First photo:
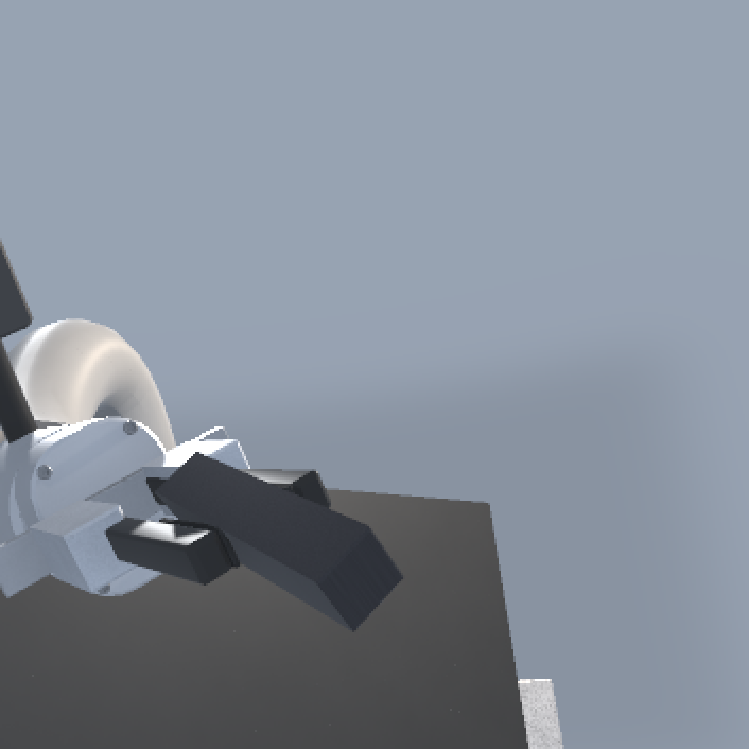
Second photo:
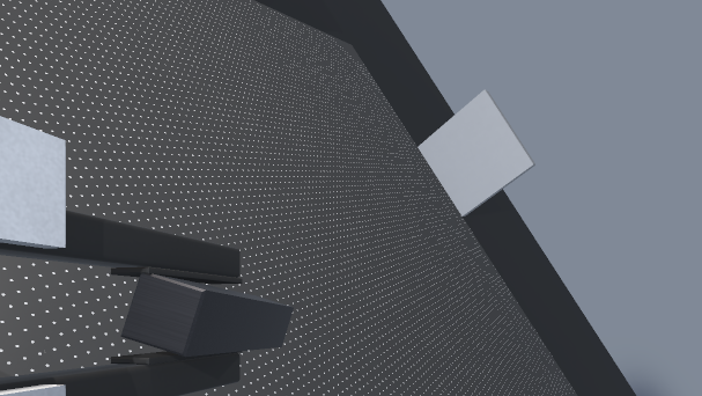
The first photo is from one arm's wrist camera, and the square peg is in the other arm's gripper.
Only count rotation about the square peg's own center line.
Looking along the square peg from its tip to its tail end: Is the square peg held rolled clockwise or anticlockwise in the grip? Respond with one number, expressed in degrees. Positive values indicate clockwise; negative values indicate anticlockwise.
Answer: -17
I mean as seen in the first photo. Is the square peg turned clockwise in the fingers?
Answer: No
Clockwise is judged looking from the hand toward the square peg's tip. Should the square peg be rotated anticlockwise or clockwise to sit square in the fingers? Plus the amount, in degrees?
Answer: 17° anticlockwise
